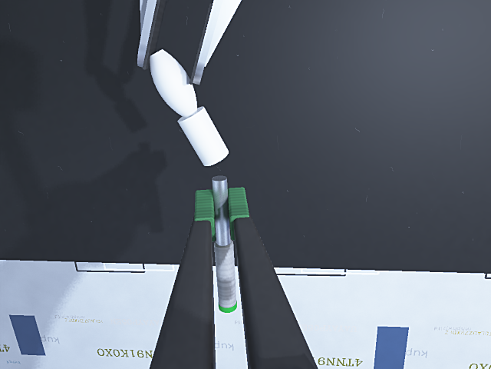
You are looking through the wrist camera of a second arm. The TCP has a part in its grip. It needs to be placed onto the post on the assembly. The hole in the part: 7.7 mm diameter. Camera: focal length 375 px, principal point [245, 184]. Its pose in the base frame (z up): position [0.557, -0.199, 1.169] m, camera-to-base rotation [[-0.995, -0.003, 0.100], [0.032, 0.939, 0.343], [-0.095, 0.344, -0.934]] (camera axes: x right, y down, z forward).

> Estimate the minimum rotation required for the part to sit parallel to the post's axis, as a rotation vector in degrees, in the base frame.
[5, -1, -24]
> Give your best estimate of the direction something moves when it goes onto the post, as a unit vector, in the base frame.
[0.00, 1.00, -0.04]
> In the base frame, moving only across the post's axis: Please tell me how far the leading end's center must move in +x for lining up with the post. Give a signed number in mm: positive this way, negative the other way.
-1
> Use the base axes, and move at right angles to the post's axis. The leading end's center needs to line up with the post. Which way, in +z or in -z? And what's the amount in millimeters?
-z, 1 mm
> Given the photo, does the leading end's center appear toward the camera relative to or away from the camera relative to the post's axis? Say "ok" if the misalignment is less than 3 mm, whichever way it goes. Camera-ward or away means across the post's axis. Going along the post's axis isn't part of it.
ok
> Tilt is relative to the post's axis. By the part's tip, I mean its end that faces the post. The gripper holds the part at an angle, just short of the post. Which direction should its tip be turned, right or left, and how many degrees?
Left, 25 degrees
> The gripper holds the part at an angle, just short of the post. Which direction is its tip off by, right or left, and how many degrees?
Right, 25 degrees
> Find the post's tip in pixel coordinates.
[219, 178]
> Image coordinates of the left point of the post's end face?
[211, 178]
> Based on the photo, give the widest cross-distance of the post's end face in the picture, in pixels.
15 px
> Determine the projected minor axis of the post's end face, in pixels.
5 px
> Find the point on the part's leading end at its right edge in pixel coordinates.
[228, 152]
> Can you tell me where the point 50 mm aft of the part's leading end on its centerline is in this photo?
[160, 60]
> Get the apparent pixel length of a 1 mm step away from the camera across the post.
0.7
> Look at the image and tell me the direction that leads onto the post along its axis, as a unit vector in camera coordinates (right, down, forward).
[0.04, 0.93, 0.38]
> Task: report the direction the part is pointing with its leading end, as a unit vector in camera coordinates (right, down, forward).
[0.45, 0.81, 0.38]
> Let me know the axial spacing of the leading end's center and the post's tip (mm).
11 mm
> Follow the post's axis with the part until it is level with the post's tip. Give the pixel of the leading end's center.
[217, 179]
